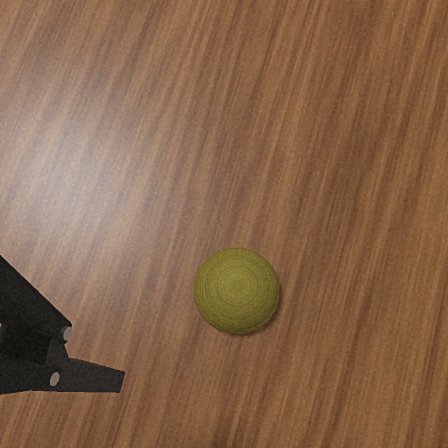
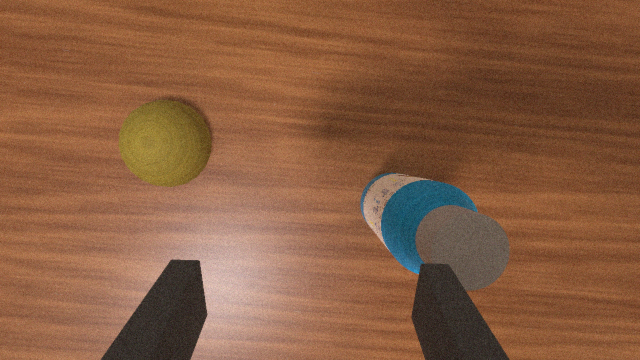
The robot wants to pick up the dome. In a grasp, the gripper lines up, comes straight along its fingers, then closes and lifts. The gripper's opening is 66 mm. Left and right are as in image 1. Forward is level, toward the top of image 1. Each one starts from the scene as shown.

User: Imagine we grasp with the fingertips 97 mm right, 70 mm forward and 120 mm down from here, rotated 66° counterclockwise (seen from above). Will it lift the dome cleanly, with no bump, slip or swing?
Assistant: No

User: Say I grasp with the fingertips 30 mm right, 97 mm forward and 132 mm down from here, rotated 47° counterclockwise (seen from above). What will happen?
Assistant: A finger hits the dome on the way in.

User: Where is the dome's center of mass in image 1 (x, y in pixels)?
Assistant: (236, 288)

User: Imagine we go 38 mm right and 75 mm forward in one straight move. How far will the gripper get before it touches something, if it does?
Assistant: All the way

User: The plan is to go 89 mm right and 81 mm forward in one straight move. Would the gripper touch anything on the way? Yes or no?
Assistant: No

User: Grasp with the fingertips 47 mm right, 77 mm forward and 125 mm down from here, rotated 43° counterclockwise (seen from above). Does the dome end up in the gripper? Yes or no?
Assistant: No

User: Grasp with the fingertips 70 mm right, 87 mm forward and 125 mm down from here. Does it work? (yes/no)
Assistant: yes

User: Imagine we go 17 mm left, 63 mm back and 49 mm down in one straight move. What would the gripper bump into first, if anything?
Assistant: The bottle
